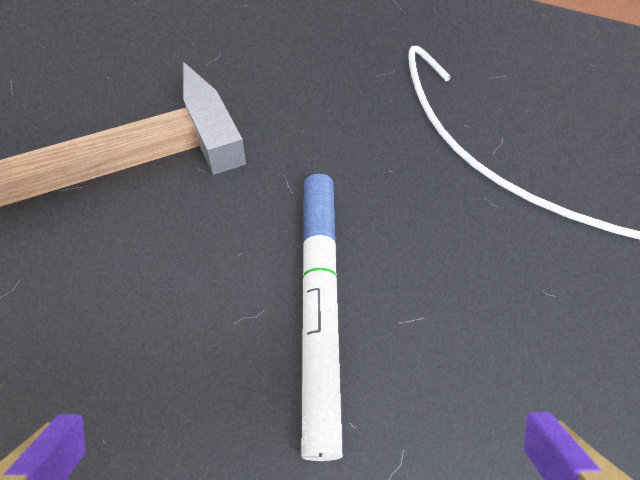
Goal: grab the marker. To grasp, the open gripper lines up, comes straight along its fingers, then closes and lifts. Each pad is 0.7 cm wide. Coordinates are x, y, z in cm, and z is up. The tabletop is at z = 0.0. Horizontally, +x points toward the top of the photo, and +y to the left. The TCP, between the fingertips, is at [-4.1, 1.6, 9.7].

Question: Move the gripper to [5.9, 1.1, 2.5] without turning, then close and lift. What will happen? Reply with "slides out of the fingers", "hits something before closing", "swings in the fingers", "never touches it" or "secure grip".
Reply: never touches it

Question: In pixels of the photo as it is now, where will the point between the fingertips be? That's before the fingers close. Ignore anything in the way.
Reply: [318, 244]

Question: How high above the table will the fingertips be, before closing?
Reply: 2.5 cm

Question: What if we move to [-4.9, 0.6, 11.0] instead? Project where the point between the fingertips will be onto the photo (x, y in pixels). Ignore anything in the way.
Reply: [355, 458]

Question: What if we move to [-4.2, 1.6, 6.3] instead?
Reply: [306, 463]
